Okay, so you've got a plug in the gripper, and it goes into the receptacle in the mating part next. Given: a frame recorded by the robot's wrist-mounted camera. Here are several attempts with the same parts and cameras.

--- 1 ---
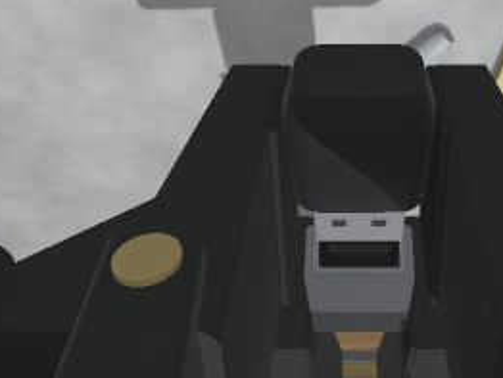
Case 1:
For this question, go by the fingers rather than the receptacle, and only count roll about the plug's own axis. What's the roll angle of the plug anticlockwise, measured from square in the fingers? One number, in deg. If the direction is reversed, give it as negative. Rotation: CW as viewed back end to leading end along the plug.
0

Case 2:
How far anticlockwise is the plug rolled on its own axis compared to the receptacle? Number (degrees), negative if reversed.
0

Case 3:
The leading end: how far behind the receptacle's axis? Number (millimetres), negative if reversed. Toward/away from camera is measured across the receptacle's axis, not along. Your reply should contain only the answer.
0.0

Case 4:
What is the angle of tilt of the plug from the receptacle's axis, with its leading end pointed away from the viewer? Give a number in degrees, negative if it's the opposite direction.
0

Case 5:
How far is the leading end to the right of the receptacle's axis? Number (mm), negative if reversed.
0.0

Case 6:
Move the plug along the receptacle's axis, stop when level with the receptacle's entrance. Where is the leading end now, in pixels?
(359, 252)

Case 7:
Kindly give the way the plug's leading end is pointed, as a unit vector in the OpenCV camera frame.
[0.01, 0.64, 0.77]

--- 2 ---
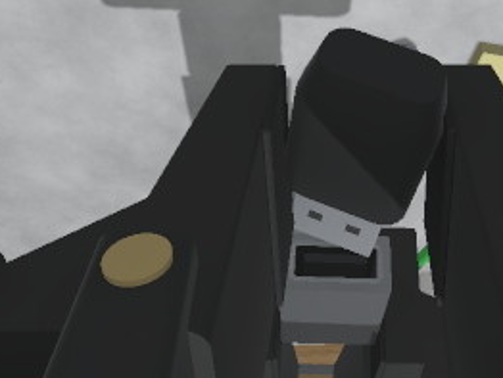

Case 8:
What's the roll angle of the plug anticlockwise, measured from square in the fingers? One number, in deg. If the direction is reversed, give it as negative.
-18

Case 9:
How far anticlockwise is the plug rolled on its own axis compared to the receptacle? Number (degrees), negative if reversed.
-18

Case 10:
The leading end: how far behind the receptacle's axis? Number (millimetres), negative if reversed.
1.1

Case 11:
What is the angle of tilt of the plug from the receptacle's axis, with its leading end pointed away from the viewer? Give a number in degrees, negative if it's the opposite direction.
-2

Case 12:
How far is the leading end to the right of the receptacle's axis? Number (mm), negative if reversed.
-1.0

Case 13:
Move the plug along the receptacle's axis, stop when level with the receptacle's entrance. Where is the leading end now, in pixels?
(330, 254)

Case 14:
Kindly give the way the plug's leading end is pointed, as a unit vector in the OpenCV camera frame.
[-0.17, 0.66, 0.73]
